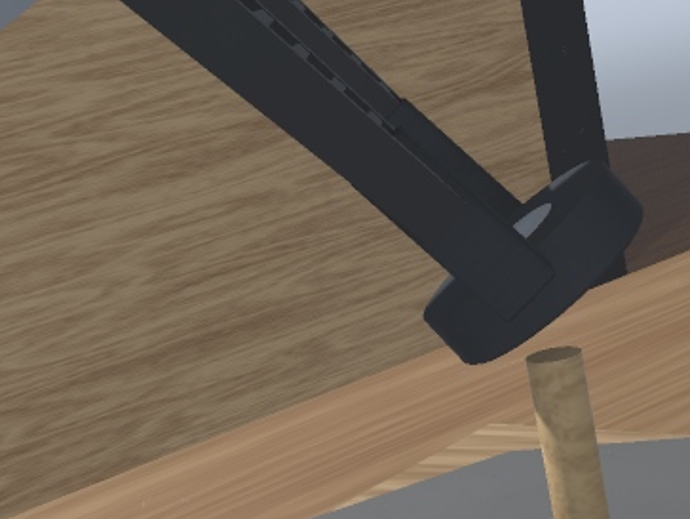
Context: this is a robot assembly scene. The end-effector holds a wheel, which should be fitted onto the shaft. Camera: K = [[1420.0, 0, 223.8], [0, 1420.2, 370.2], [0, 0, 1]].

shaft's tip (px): (553, 354)
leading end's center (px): (553, 286)
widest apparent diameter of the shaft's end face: 57 px
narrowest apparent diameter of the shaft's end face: 14 px
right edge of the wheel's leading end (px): (645, 209)
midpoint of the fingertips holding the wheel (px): (519, 261)
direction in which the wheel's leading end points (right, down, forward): [0.69, 0.71, 0.11]
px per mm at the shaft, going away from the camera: 1.4
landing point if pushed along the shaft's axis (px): (565, 357)
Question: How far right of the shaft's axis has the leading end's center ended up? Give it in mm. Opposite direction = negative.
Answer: 1.9
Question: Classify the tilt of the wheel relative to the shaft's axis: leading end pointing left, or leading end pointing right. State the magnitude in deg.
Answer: 31° right
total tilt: 31°
